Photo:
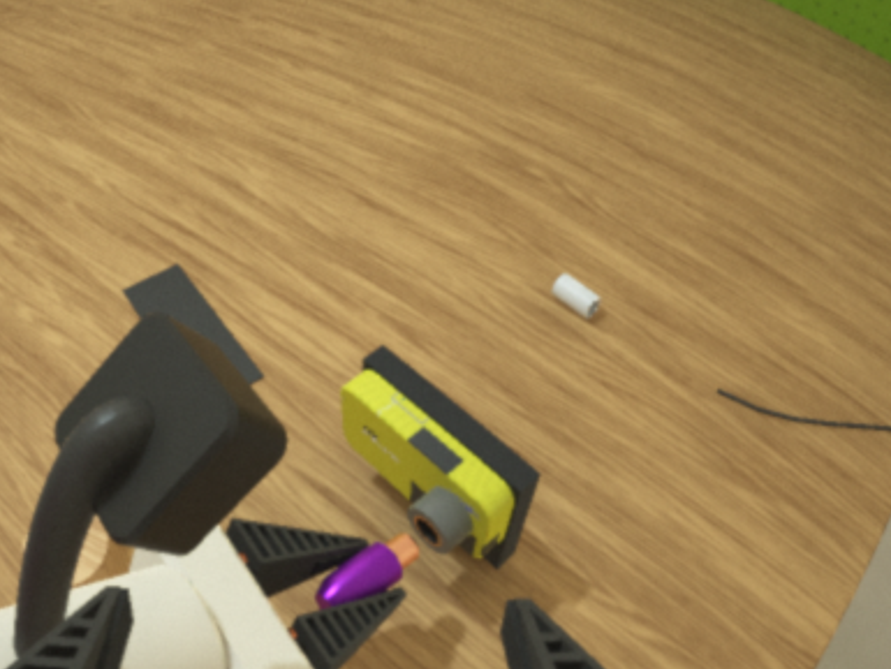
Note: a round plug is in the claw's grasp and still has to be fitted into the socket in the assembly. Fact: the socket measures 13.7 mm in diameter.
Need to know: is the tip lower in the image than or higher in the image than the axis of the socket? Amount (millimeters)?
0.4 mm higher
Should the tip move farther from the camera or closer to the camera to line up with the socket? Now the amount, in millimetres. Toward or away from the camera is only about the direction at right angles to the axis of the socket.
Unclear from this view: somewhere between 2.0 mm closer and 10.0 mm farther. I'd look again from closer, or from another side.
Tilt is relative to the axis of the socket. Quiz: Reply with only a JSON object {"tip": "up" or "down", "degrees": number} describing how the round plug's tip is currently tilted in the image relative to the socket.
{"tip": "down", "degrees": 4}
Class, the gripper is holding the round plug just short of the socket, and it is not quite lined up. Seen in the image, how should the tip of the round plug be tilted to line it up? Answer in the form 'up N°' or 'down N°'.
up 4°
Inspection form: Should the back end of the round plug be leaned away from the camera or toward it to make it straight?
The back end should be leaned 10° away from the camera.
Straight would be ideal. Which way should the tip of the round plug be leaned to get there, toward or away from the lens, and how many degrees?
Toward the lens, 10°
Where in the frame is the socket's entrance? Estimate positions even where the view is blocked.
(427, 531)
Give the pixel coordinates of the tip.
(411, 544)
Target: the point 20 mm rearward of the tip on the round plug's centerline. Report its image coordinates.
(376, 569)
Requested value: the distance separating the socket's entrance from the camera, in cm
33.8 cm
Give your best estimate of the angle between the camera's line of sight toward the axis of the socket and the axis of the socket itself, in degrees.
69
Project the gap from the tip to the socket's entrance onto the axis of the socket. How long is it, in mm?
10.1 mm
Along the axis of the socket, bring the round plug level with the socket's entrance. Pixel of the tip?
(428, 529)
